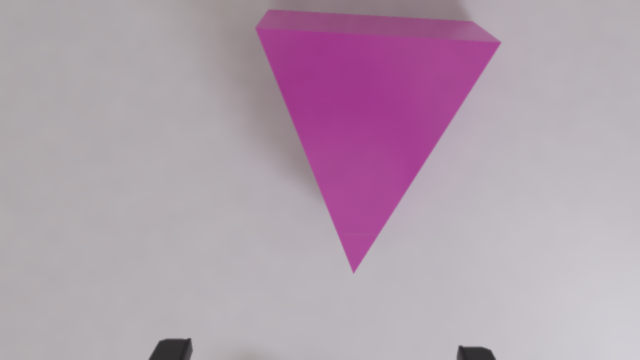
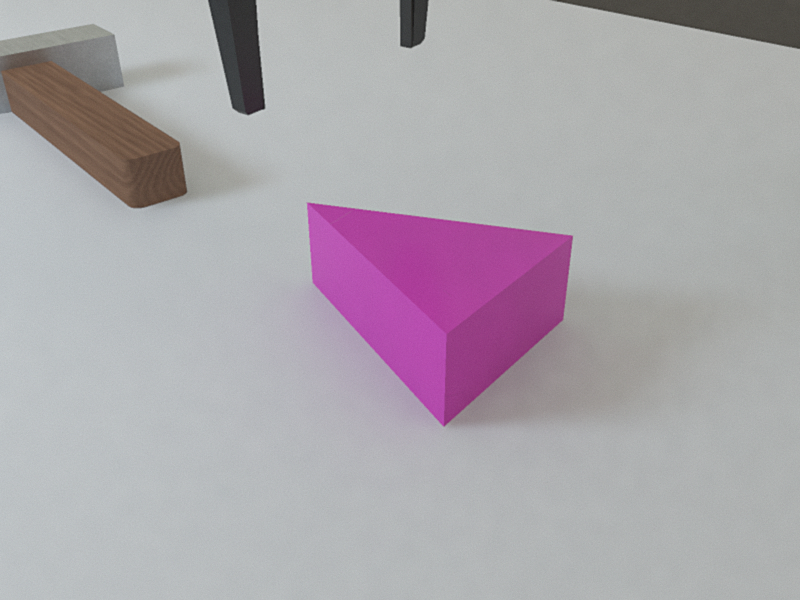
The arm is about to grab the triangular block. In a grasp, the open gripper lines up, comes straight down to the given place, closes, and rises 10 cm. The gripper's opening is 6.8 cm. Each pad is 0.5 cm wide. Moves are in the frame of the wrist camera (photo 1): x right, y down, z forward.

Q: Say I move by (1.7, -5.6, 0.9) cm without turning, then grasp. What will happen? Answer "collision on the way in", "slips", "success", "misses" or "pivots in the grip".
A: misses
